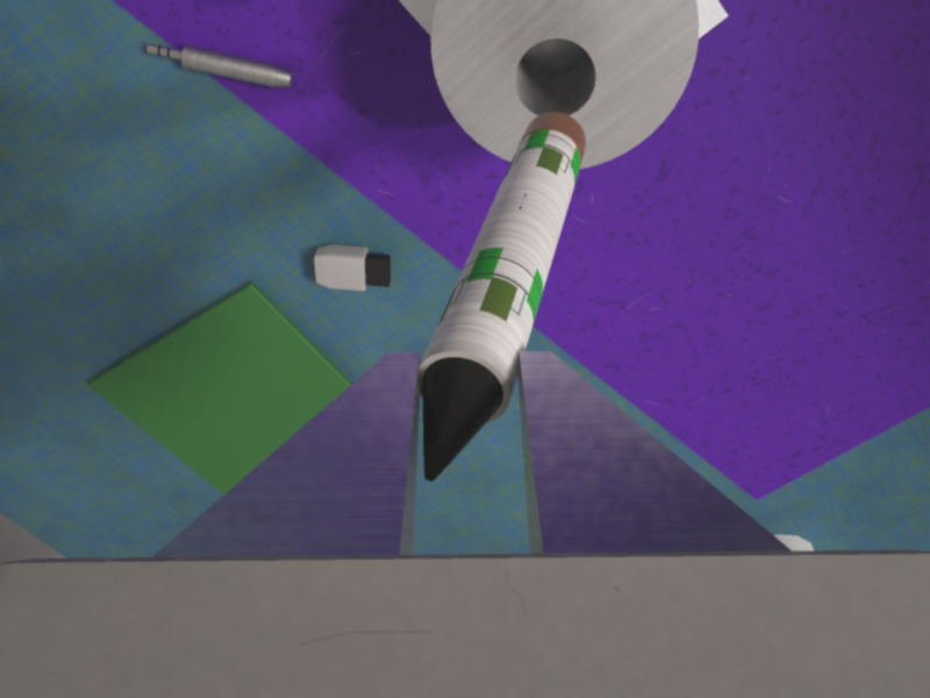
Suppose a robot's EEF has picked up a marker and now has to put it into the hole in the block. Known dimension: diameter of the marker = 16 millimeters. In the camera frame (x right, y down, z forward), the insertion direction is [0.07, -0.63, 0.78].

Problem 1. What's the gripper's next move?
Swing the marker's tail end 10° right, pivoting on its leading end. Then slide it straight in.
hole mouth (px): (555, 79)
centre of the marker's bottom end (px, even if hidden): (555, 140)
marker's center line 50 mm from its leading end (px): (516, 243)
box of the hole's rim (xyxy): [514, 38, 595, 118]
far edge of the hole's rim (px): (556, 118)
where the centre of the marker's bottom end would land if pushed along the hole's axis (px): (552, 84)
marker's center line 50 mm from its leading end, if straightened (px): (559, 243)
